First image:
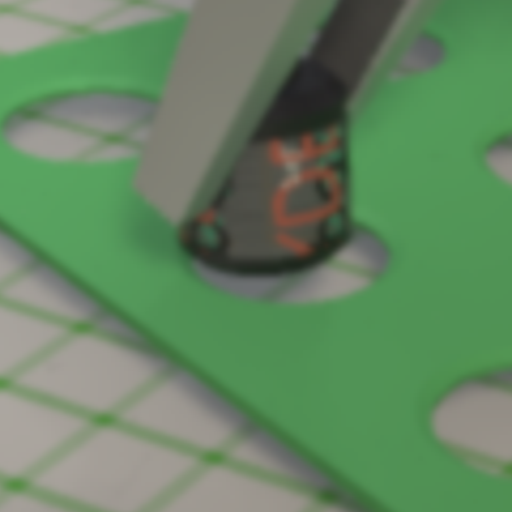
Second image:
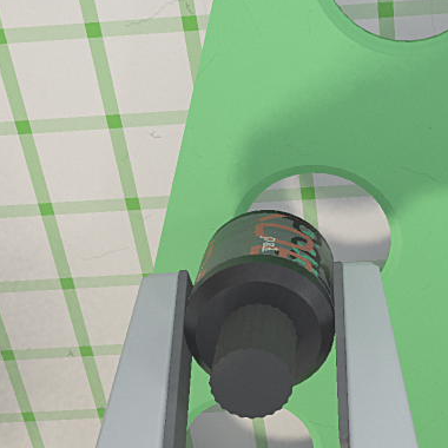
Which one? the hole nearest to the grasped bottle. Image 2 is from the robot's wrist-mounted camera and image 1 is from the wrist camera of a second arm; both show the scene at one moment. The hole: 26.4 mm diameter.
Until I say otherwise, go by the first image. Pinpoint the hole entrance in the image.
(291, 247)
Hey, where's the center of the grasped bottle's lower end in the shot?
(267, 248)
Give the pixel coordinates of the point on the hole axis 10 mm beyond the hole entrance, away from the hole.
(290, 180)
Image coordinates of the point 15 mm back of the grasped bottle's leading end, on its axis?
(260, 140)
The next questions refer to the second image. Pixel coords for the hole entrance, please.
(316, 243)
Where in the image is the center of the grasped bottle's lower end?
(269, 265)
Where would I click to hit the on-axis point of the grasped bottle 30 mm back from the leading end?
(254, 360)
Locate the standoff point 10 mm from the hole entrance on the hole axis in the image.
(312, 273)
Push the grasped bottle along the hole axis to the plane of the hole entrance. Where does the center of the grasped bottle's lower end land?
(272, 253)
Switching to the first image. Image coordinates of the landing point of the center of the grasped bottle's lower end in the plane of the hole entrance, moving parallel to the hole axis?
(267, 274)
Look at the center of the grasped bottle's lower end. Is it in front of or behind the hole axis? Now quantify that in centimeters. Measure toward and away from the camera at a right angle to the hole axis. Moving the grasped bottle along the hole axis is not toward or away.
In front, 0.74 cm
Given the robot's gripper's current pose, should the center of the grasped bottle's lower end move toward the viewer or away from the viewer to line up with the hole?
Away
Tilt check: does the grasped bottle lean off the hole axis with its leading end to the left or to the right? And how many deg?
Right, 2 degrees
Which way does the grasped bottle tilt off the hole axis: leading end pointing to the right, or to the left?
Right
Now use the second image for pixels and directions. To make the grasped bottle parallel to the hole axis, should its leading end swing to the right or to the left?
Right
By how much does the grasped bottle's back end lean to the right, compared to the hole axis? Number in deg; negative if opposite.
+2
